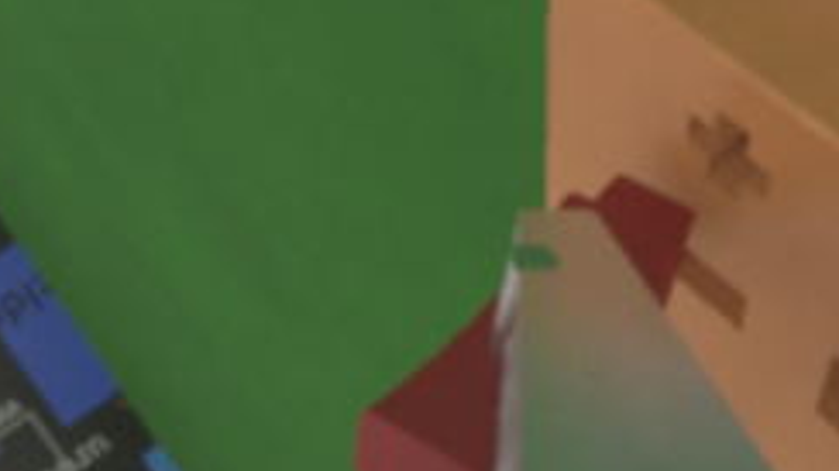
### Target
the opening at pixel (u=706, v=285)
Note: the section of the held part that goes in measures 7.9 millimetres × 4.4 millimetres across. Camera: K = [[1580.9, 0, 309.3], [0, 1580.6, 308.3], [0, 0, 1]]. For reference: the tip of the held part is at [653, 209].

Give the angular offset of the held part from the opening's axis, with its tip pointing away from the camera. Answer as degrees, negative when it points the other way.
+19
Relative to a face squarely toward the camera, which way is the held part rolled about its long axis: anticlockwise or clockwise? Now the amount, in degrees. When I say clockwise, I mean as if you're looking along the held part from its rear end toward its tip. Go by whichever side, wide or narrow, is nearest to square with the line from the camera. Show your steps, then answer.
Across its tip, its midline runs from [614, 189] to [692, 229]
Square to the camera, that would run from [618, 180] to [687, 237]
So it's rolled about 18° anticlockwise
=> anticlockwise, 18°
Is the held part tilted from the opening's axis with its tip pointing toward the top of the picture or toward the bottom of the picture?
up
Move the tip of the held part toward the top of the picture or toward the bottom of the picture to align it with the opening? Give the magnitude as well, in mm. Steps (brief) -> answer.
Tip at [653, 209], opening at [706, 285]
Gap along the axis ≈ 1.6 mm
Pushed straight in, it lands at [666, 199]
Its miss has a component of 92.6 px toward the top of the picture
Scale that way ≈ 11.2 px/mm
Offset = 92.6 / 11.2 = 8.3 mm
=> down, 8.3 mm
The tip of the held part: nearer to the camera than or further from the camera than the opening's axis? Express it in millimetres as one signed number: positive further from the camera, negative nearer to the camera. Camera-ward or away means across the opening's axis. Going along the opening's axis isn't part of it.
-4.3
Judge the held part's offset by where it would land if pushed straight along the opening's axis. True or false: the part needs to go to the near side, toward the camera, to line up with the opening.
False
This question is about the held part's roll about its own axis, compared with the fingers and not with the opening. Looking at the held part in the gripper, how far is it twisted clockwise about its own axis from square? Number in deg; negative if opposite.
0
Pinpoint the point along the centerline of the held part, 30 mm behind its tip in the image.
[472, 416]
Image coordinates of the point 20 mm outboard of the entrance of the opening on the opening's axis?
[542, 413]
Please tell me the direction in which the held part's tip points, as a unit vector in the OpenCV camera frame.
[0.59, -0.57, 0.57]
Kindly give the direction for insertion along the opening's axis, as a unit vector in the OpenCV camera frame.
[0.78, -0.56, 0.26]
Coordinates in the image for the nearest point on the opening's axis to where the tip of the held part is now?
[693, 294]
